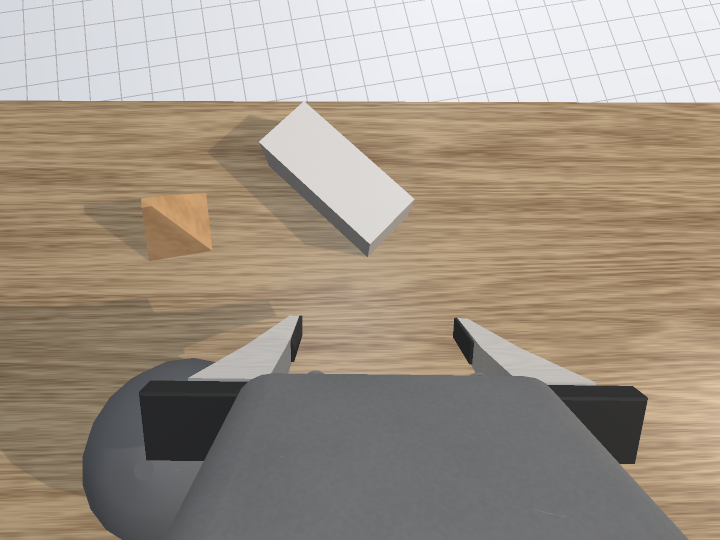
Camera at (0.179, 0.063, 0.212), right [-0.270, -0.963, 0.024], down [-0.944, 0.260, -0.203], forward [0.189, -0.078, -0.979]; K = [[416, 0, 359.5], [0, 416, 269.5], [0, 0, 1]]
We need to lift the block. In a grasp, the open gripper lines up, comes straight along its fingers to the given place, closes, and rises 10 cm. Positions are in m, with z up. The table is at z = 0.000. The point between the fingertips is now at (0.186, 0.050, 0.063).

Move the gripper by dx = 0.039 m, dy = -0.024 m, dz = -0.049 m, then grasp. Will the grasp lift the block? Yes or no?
No

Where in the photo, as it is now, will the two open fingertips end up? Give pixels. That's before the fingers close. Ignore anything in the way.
(341, 242) and (450, 244)

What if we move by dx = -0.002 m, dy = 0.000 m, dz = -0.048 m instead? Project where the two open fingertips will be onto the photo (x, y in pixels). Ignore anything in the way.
(314, 336) and (429, 337)

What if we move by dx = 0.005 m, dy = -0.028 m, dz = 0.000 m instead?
(374, 290) and (521, 292)

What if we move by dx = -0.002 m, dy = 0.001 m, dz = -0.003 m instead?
(303, 332) and (452, 334)
